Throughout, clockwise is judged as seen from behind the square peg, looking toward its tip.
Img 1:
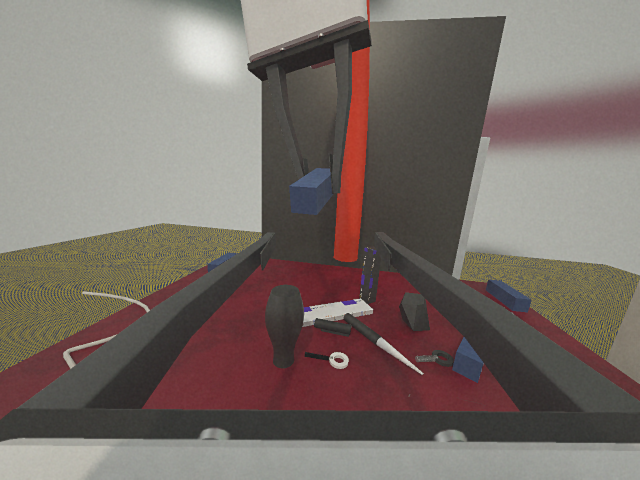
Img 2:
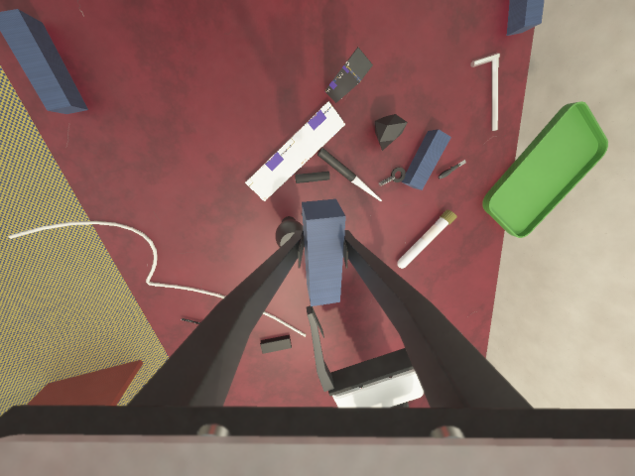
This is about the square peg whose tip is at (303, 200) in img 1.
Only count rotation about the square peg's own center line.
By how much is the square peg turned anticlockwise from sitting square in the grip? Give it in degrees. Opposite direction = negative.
+10
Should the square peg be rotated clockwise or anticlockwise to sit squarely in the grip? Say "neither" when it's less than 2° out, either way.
Clockwise
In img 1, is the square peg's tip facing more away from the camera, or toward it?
Toward
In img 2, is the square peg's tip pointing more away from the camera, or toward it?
Away
